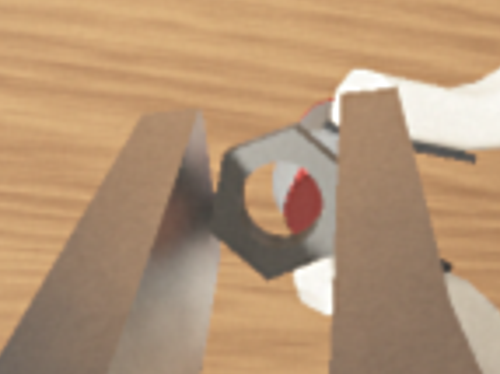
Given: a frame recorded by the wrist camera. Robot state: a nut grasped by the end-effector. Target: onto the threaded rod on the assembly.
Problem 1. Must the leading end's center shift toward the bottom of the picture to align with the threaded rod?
Yes
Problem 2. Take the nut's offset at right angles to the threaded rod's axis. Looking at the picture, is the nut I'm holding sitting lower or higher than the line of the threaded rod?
higher
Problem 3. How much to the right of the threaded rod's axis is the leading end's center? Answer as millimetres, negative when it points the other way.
-2.1
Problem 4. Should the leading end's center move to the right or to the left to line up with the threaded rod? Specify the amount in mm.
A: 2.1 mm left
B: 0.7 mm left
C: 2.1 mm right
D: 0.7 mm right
C
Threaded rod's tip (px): [316, 211]
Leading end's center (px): [284, 194]
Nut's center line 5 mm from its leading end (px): [281, 201]
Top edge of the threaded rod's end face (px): [316, 178]
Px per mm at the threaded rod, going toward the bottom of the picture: 8.7
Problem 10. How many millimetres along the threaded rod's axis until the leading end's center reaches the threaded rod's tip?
Can't tell exactly when looking along the axis: about 19 to 37 mm. A side view would help.
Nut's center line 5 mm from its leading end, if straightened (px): [281, 201]
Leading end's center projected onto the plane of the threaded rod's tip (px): [298, 165]
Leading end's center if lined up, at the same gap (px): [305, 246]
